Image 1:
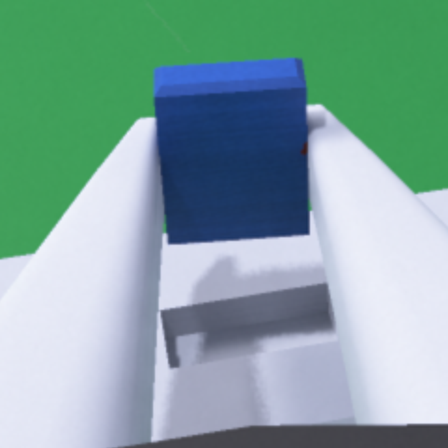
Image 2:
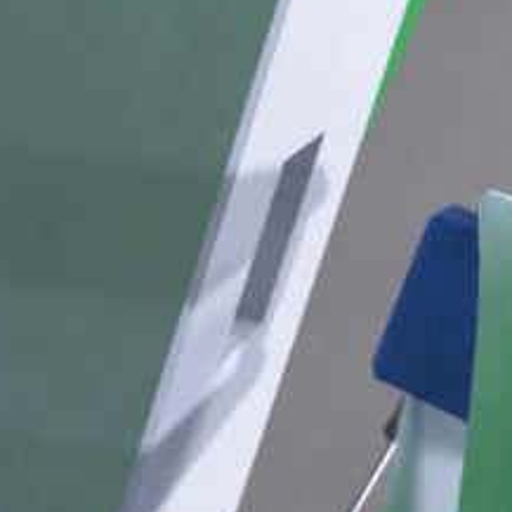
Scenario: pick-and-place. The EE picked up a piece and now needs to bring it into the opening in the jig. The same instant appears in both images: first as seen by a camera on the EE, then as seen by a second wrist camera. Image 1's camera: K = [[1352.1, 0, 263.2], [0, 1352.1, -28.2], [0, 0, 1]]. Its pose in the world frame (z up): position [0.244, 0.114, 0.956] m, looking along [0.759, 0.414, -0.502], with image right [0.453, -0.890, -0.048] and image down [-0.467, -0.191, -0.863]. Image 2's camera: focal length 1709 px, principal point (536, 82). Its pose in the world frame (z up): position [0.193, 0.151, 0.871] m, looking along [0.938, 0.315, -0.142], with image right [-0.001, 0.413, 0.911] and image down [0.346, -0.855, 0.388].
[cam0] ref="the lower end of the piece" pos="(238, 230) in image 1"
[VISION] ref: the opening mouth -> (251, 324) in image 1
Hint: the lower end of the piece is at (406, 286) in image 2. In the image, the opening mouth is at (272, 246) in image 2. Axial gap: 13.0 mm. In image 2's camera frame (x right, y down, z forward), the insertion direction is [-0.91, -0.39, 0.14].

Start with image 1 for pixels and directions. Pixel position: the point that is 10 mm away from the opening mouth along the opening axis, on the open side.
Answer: (246, 265)
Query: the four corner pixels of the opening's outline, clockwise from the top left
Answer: (159, 310), (327, 282), (345, 338), (169, 369)
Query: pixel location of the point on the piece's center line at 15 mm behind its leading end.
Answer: (232, 135)
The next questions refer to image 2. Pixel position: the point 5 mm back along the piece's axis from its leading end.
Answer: (452, 307)
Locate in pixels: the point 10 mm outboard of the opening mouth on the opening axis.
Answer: (365, 288)
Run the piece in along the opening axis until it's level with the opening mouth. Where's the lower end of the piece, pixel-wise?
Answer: (286, 232)
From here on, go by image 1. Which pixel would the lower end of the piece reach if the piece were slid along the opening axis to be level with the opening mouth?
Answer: (243, 306)
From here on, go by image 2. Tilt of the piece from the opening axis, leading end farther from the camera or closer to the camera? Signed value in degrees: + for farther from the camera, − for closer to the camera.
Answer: 1
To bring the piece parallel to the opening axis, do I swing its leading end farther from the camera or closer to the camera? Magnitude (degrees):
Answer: 1 degree closer
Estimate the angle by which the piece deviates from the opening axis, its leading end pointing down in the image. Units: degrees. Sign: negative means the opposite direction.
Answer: -1
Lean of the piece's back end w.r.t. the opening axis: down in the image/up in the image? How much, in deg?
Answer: 1 degree down
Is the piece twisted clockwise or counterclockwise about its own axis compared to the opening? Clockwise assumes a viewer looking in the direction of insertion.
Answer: clockwise
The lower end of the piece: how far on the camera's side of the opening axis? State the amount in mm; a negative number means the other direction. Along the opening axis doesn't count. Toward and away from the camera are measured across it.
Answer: -2.7
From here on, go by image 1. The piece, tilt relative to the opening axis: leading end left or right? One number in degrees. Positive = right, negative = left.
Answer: -1
